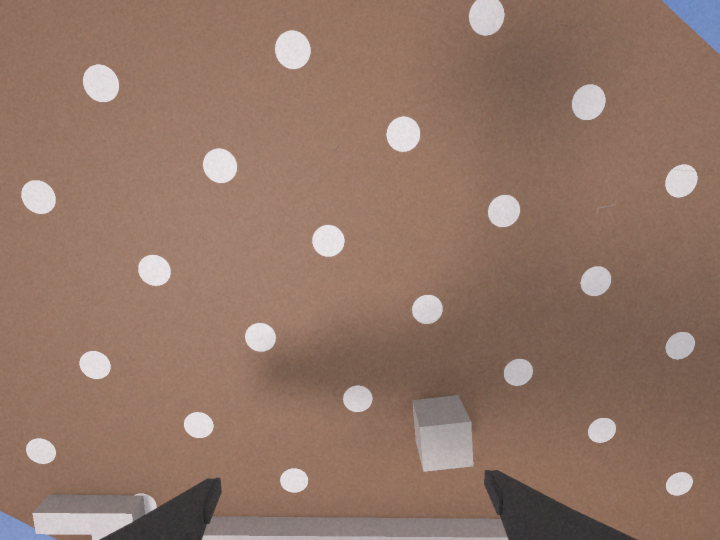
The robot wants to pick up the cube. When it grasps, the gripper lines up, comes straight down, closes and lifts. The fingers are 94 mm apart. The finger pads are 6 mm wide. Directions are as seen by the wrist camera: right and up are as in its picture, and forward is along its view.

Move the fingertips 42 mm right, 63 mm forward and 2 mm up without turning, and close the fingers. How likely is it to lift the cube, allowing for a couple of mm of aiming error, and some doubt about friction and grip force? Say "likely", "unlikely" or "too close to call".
likely
